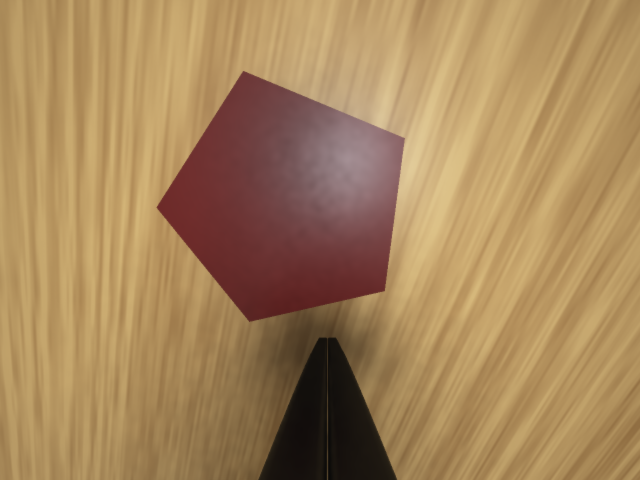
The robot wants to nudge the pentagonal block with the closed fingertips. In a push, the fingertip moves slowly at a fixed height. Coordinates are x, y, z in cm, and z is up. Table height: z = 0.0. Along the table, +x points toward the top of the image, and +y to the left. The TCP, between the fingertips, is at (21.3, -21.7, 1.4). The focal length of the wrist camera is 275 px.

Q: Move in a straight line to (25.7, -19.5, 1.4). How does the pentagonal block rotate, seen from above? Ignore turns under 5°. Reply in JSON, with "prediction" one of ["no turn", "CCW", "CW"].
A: {"prediction": "CW"}
